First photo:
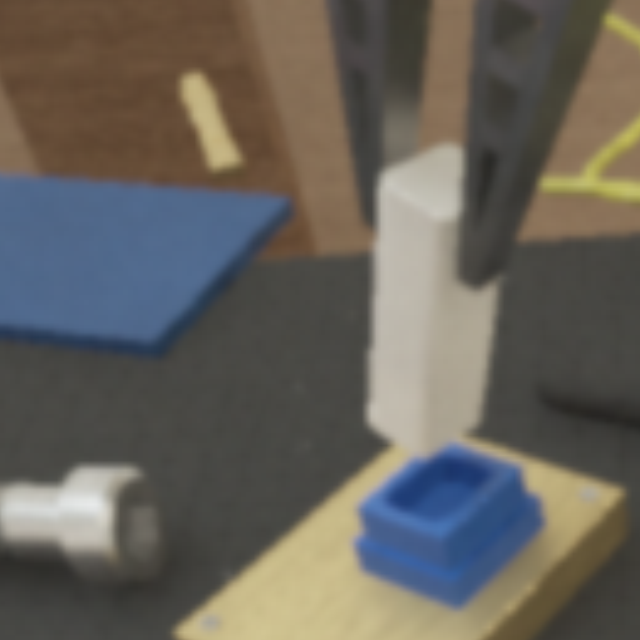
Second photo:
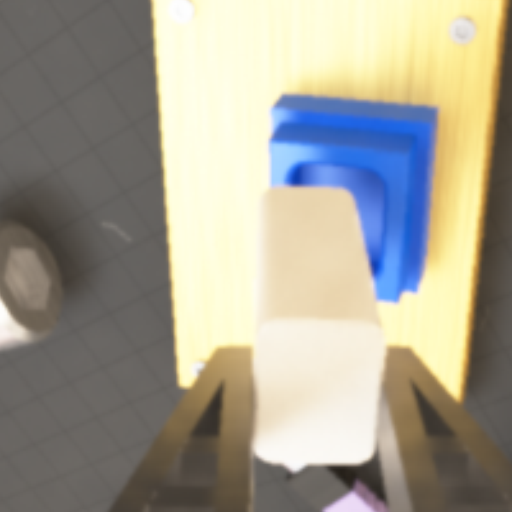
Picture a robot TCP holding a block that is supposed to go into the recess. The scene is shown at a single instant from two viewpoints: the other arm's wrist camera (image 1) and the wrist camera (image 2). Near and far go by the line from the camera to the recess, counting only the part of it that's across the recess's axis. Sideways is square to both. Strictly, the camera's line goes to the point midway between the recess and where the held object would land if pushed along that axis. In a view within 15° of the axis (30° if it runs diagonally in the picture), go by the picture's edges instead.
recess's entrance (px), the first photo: (439,484)
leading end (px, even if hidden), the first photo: (425,422)
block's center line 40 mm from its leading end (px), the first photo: (444,215)
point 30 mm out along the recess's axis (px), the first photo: (405,338)
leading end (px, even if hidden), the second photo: (304,245)
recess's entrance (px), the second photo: (334,225)
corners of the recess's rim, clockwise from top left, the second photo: (289,163), (384,173), (378,284), (289,272)
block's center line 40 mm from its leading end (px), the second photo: (315,371)
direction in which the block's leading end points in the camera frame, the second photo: [-0.02, -0.48, 0.88]
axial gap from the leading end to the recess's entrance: 12 mm
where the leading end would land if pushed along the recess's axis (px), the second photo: (323,212)
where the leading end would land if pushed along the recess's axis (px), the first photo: (437,476)
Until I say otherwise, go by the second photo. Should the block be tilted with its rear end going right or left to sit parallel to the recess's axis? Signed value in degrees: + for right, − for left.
-12
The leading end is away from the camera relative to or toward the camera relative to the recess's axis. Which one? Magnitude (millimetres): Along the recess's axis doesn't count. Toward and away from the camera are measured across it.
toward, 1 mm
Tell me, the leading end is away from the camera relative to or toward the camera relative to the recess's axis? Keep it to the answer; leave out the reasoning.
toward
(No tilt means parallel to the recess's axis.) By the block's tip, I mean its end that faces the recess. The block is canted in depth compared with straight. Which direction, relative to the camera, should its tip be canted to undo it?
Toward the camera
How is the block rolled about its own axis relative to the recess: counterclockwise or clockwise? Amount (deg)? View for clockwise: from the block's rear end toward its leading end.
clockwise, 2°
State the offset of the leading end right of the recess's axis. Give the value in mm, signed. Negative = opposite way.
-3
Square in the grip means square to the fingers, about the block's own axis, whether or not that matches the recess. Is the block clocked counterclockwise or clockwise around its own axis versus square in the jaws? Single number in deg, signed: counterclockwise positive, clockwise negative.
-2
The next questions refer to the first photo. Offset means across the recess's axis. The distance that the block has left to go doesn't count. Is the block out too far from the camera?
Yes
